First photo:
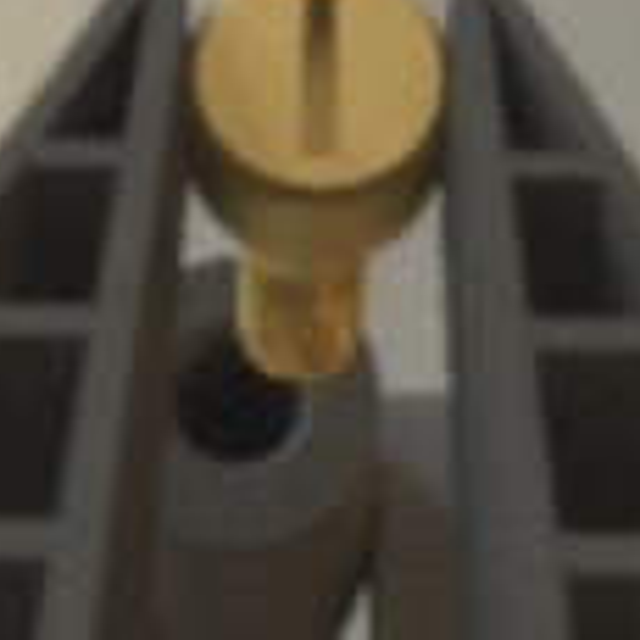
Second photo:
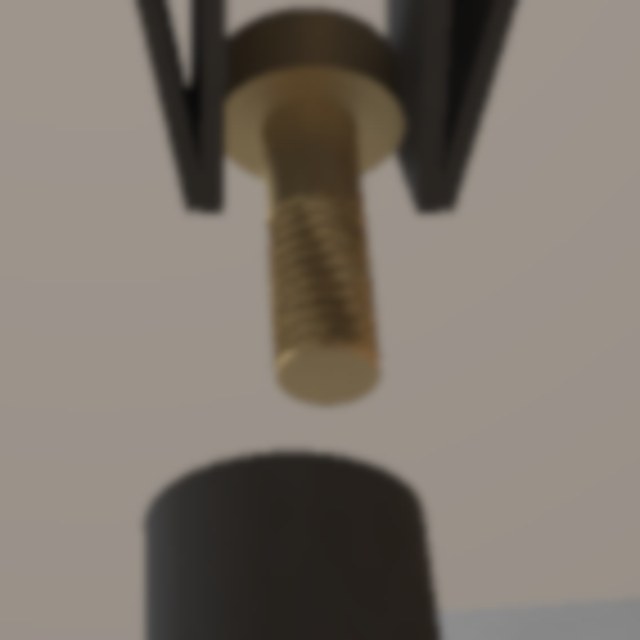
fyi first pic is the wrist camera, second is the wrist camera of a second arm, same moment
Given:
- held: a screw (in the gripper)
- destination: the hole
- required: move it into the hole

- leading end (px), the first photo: (299, 322)
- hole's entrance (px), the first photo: (238, 394)
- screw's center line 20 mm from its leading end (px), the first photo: (311, 163)
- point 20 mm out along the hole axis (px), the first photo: (234, 259)
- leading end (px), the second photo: (328, 378)
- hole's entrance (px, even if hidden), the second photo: (283, 523)
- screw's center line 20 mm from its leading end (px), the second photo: (311, 157)
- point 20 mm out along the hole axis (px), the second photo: (264, 268)
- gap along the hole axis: 11 mm
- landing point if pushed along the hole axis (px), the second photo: (343, 524)
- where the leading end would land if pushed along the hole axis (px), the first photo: (298, 393)
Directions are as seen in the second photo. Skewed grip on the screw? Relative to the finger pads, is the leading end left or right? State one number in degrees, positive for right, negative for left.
-2
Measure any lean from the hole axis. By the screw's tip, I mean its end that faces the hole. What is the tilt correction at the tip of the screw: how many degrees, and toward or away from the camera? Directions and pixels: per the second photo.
2° away from the camera
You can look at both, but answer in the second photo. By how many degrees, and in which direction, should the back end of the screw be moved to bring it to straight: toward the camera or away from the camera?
2°, toward the camera
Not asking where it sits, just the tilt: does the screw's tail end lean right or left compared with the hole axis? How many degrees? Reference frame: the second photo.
1 deg right
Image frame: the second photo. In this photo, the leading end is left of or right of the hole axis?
right
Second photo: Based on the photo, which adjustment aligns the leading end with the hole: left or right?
left
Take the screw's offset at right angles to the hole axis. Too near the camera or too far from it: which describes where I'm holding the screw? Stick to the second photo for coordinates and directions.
Too far from it.
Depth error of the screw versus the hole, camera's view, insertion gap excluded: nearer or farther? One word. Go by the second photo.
farther
